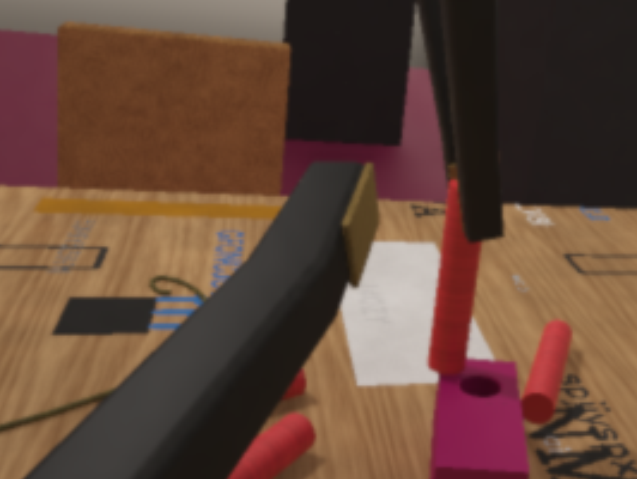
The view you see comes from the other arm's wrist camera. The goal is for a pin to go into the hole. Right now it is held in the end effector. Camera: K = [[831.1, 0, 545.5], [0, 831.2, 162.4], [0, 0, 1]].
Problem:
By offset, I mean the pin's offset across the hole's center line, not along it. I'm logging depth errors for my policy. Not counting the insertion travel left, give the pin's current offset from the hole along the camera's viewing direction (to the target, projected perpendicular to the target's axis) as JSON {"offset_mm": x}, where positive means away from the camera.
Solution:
{"offset_mm": 6.2}
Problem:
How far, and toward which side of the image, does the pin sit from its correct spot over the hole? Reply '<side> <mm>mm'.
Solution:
left 11.4mm
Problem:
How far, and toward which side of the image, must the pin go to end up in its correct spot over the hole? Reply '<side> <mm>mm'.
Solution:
right 11.4mm
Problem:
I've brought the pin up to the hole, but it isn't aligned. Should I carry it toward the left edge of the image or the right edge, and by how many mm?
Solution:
The right edge, 11.4 mm
